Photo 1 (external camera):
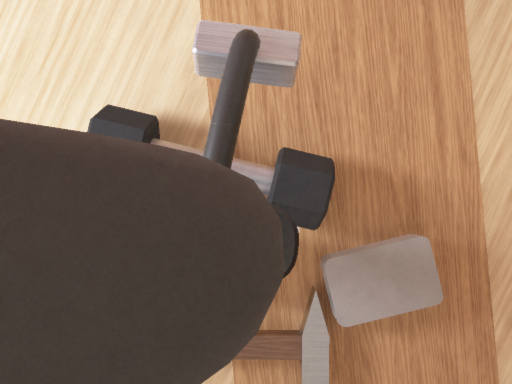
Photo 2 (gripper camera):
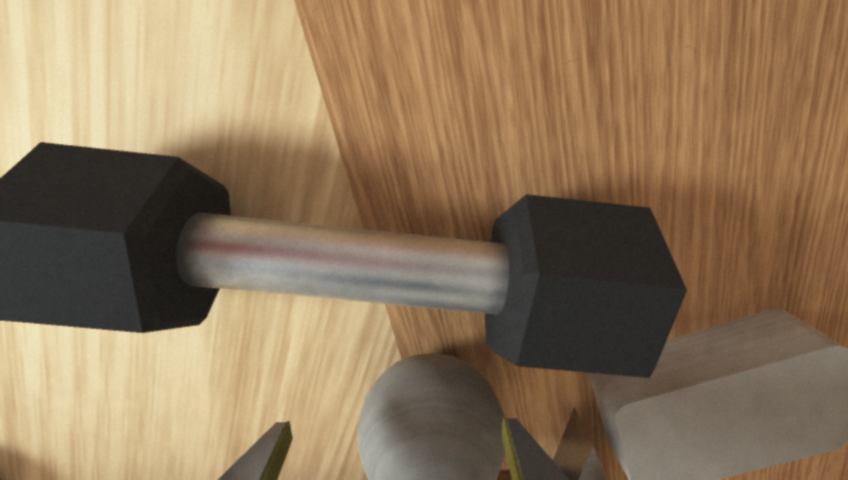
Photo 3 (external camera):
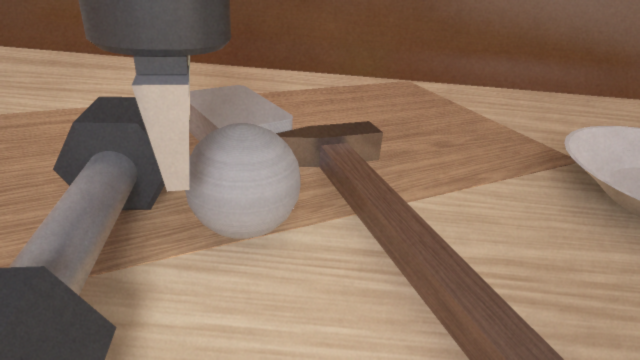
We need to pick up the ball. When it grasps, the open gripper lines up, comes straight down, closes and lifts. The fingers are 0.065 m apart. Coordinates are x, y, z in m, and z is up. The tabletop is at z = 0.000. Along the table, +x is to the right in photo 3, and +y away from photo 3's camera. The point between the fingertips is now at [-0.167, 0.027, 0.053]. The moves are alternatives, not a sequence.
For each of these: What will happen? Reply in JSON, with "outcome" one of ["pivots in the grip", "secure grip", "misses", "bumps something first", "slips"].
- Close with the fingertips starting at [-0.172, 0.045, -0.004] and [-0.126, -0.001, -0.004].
{"outcome": "bumps something first"}
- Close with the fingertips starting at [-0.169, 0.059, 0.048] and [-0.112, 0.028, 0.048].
{"outcome": "slips"}
